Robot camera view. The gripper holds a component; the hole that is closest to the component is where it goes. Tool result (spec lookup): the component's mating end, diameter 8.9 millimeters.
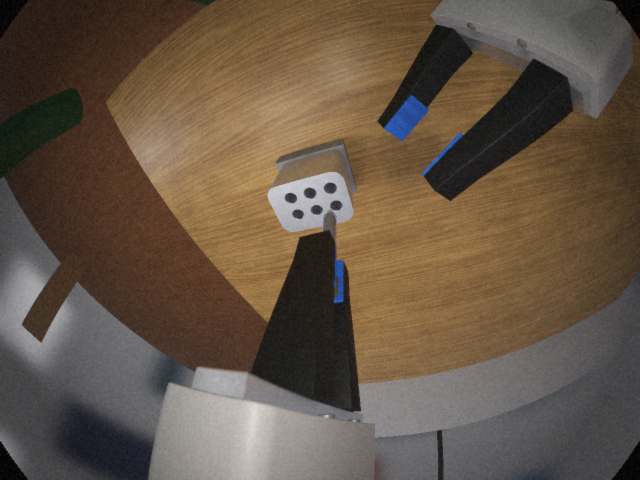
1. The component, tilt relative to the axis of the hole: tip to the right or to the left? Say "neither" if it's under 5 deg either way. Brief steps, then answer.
Tip at (330, 210)
10 mm back along its center line: (329, 220)
If it were straight, that would be at (329, 219)
The difference has a component of 0.4 px to the right
At about 1.59 px/mm, that's 0.4 / 1.59 = 0.3 mm
Its back end leans asin(0.3 / 10) = 2° that way, so its tip points to the left
Answer: neither
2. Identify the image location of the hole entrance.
(330, 188)
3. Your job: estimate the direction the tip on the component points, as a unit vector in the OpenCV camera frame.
[0.06, -0.69, 0.72]
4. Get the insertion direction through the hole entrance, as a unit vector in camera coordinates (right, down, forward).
[0.08, -0.65, 0.75]
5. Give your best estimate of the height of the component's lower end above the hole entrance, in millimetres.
35.0 mm
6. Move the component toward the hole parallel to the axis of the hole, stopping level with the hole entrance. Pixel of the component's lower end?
(332, 186)
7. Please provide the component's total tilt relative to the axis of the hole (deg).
3 deg
